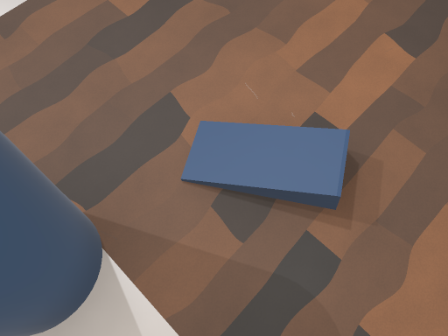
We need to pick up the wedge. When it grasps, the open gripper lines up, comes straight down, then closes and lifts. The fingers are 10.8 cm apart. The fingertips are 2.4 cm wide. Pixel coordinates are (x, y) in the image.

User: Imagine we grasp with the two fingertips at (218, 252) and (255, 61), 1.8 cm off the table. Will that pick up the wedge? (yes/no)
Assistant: no
